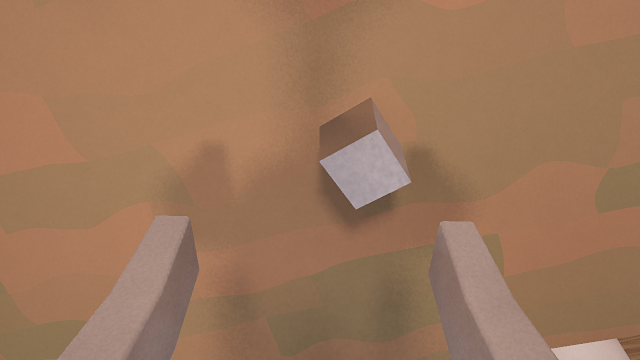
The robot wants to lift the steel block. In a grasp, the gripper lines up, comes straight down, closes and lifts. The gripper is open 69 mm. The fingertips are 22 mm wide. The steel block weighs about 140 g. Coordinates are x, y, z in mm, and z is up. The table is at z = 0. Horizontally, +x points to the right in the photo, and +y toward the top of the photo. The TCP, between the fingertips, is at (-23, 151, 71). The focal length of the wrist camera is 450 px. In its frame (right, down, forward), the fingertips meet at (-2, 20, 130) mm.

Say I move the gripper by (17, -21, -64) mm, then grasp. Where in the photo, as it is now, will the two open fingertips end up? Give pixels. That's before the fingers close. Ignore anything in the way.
(275, 180) and (435, 183)

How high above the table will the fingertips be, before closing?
7 mm

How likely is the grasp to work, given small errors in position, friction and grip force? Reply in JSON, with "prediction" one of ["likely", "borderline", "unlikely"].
{"prediction": "unlikely"}

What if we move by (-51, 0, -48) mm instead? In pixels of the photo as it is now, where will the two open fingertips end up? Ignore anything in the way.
(88, 157) and (271, 161)

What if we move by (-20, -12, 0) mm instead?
(135, 275) and (361, 279)

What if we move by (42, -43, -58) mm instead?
(332, 227) and (486, 230)

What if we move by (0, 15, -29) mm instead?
(208, 149) and (422, 153)
